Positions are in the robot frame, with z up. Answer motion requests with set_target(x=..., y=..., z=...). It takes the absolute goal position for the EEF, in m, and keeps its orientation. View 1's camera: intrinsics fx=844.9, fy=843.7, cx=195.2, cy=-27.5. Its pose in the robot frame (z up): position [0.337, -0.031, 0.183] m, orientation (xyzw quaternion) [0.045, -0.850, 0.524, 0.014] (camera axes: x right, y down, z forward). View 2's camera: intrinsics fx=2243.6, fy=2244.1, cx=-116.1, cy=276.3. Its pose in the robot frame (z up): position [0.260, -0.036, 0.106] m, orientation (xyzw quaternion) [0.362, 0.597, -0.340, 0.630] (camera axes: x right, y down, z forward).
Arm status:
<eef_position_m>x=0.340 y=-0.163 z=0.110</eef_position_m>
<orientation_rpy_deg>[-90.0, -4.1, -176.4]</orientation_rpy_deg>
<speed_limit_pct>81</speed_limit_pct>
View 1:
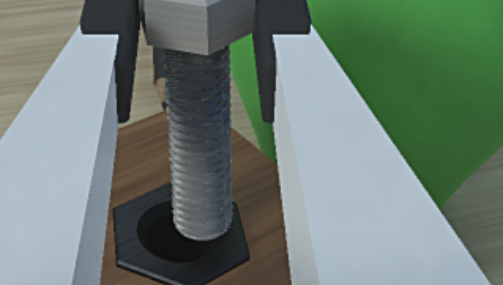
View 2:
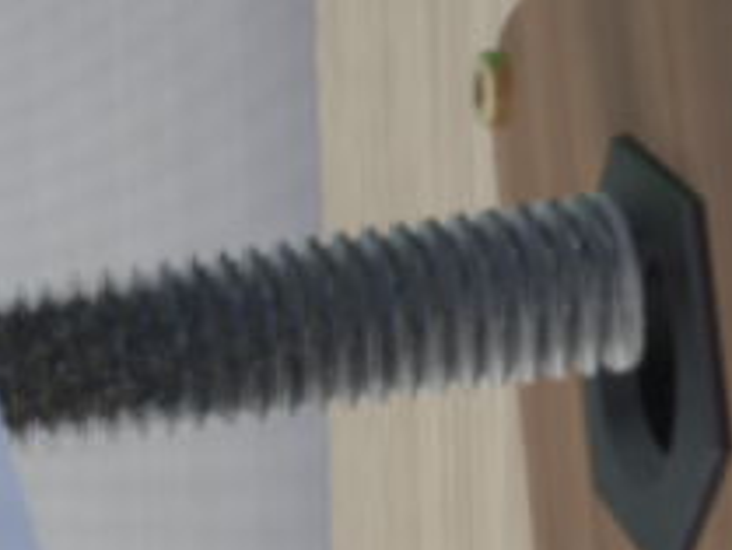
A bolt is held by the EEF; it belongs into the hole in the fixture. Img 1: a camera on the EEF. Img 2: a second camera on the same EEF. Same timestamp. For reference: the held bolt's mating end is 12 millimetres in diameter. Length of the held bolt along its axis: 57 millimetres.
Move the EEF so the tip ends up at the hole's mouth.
set_target(x=0.344, y=-0.160, z=0.109)
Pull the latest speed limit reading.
81%
